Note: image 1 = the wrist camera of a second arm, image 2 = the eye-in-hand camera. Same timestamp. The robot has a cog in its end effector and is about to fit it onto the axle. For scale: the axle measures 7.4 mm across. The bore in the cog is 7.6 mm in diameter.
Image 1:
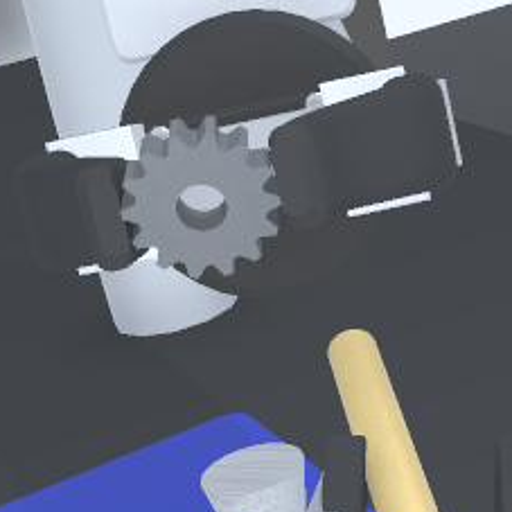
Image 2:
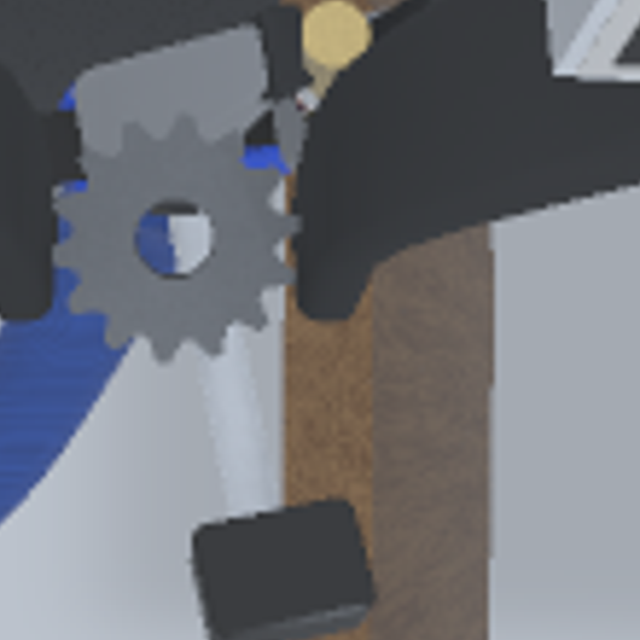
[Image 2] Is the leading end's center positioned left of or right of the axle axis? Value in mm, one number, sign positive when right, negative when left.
-16.1
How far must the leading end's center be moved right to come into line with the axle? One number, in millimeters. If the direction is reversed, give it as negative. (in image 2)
16.1
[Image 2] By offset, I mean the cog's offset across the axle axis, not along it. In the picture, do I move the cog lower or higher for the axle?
Move it higher in the picture.
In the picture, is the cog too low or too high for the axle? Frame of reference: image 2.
It's too low in the picture.
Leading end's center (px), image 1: [201, 208]
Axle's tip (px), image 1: [352, 350]
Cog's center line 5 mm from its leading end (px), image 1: [202, 193]
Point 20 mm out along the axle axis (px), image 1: [331, 289]
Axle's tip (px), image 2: [335, 33]
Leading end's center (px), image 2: [174, 236]
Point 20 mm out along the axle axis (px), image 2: [338, 10]
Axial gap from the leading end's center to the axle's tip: 14.7 mm
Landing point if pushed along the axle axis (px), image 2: [187, 231]
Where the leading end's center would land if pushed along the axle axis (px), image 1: [209, 251]
